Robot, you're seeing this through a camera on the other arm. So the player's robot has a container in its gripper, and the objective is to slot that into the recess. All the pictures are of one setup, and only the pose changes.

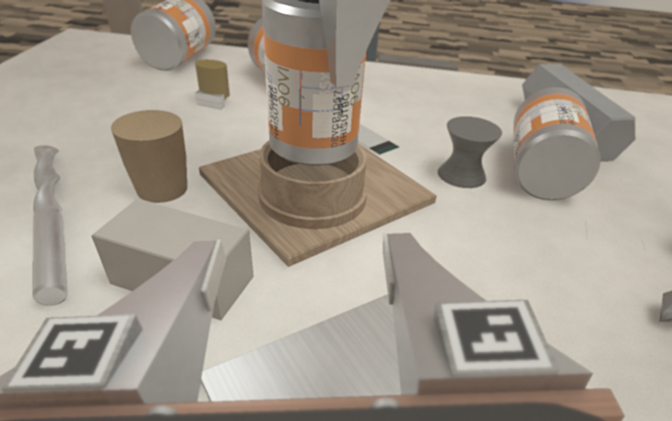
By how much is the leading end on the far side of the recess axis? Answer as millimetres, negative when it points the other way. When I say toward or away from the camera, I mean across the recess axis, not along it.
0.0

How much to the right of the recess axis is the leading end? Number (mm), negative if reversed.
0.0

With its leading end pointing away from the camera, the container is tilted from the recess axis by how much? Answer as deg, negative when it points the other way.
0

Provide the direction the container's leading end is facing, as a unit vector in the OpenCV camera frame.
[-0.06, 0.73, 0.69]

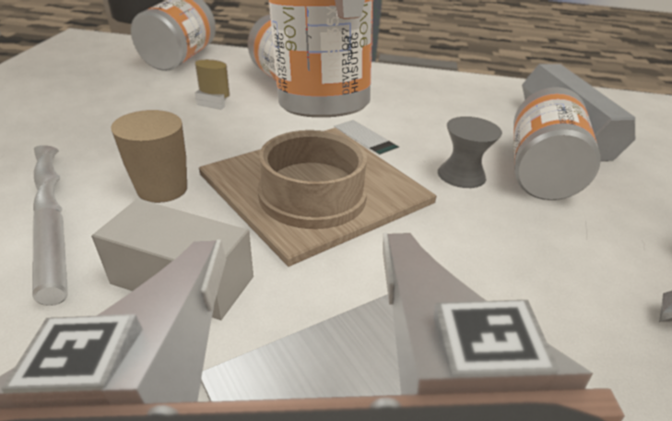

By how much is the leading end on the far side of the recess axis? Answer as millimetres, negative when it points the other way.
4.9

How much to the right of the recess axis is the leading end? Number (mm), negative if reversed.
4.8

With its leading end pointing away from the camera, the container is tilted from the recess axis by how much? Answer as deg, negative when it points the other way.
-7

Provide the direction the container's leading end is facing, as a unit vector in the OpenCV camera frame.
[0.02, 0.81, 0.59]

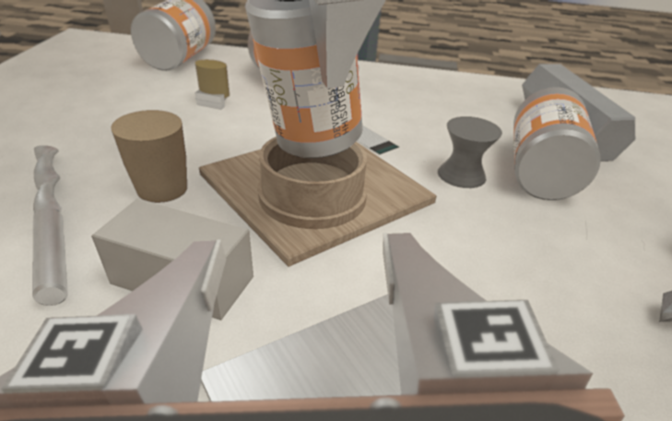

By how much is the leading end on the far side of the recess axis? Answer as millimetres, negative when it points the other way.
6.4

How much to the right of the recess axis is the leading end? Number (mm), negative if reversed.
3.1

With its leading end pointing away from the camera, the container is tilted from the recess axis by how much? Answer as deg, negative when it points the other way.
4

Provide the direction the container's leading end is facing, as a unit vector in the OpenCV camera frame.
[0.11, 0.66, 0.74]

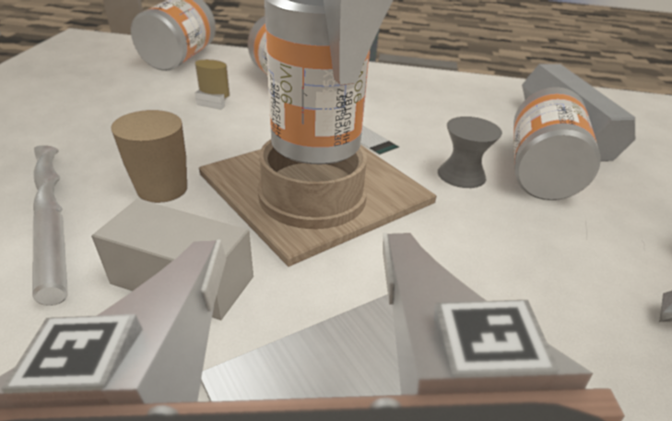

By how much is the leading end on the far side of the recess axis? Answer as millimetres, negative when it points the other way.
-2.6

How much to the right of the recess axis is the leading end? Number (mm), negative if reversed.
1.2

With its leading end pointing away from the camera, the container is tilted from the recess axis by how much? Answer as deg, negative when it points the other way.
0

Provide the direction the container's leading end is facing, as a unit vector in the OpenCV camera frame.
[-0.06, 0.73, 0.69]

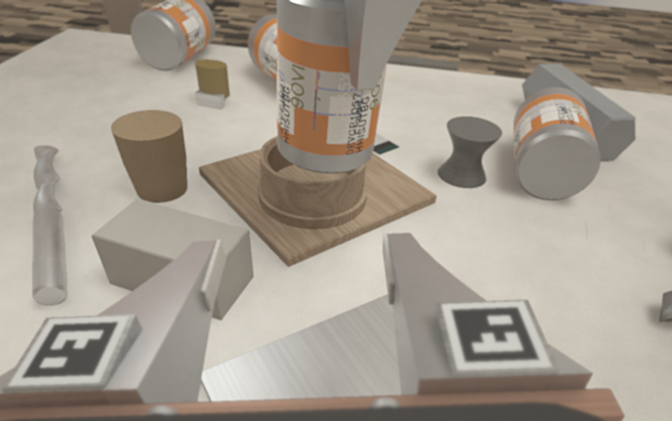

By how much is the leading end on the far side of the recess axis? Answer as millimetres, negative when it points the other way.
-18.6

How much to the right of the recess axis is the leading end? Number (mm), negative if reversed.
5.5

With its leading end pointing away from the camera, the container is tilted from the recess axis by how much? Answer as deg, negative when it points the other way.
1

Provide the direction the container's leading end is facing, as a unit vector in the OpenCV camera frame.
[-0.09, 0.72, 0.69]

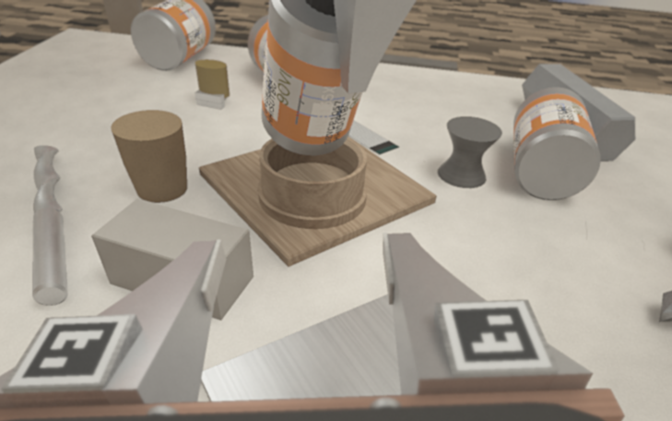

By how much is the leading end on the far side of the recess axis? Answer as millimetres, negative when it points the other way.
4.0

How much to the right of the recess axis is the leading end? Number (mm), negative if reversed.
-3.9

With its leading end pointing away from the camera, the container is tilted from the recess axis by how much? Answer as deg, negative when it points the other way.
22

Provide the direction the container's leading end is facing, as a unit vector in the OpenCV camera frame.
[-0.20, 0.41, 0.89]

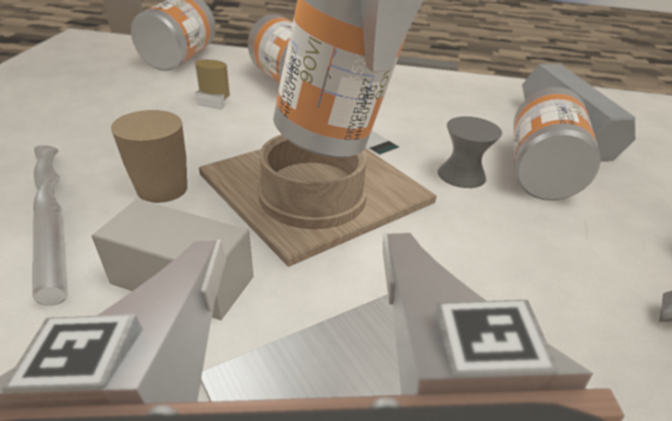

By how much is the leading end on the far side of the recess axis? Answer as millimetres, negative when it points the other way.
-14.7

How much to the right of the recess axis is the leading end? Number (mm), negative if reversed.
2.6

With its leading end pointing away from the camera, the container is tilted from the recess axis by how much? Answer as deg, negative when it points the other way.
-1

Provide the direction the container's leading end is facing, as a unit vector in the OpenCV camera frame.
[-0.29, 0.71, 0.64]

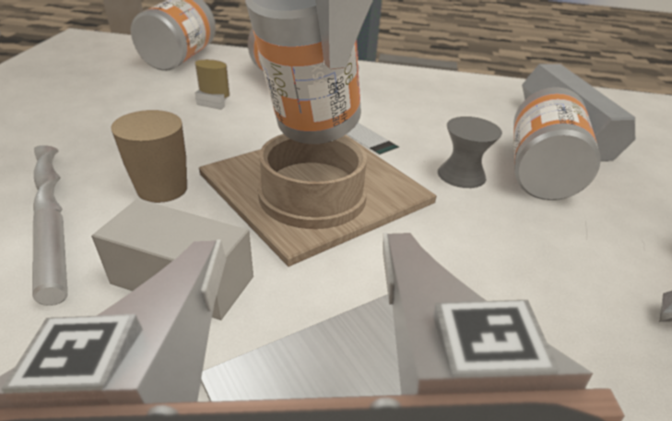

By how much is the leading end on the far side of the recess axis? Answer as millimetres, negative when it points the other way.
17.4

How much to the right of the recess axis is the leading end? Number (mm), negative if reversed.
2.5

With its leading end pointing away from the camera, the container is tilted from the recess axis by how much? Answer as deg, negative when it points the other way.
14

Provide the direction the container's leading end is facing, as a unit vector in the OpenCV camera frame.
[0.10, 0.54, 0.84]
